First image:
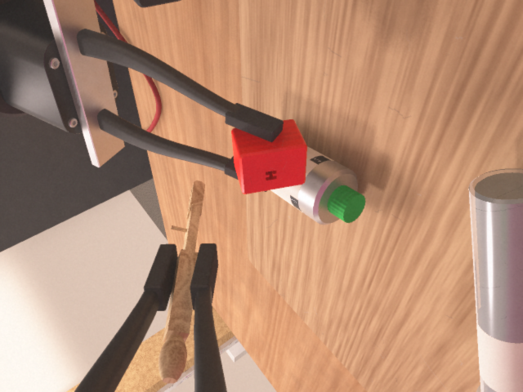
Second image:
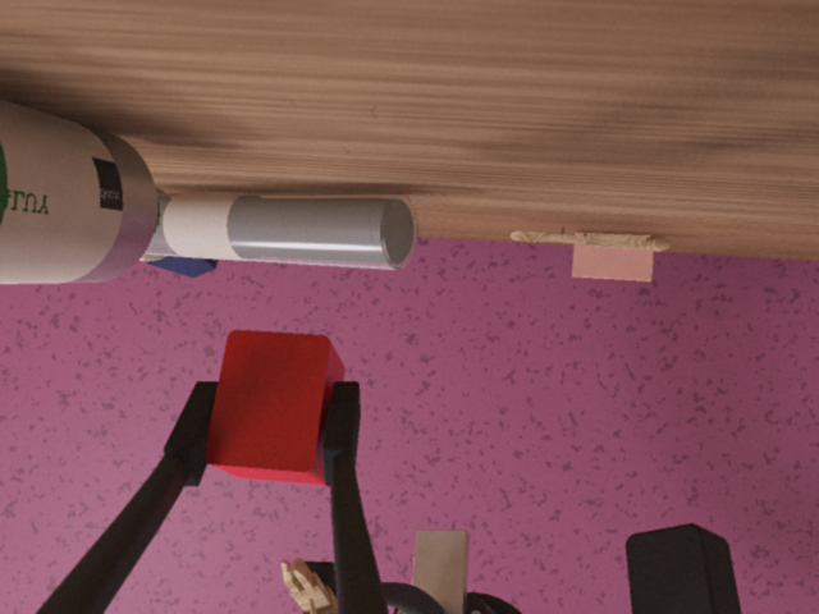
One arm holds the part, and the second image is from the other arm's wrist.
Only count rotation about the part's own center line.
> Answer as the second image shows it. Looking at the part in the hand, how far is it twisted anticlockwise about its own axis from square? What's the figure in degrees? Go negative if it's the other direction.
21

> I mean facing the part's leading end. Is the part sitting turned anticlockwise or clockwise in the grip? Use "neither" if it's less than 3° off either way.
anticlockwise

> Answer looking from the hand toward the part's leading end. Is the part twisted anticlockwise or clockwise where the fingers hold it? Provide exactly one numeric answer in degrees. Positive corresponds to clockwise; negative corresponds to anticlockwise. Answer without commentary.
21
